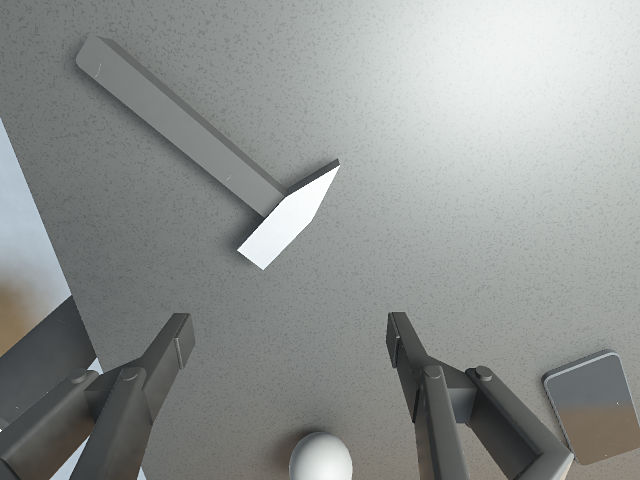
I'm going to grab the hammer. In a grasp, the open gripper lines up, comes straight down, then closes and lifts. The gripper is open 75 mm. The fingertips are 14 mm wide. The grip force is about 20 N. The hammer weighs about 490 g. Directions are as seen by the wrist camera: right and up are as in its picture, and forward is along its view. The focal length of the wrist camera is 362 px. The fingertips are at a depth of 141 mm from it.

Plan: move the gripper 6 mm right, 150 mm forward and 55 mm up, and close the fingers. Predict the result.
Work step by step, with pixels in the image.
Open fingertips: [266, 214] and [360, 213]
Their height above the table: 12 mm
Way in: a finger hits the hammer at [264, 228].
Answer: A finger hits the hammer on the way in.
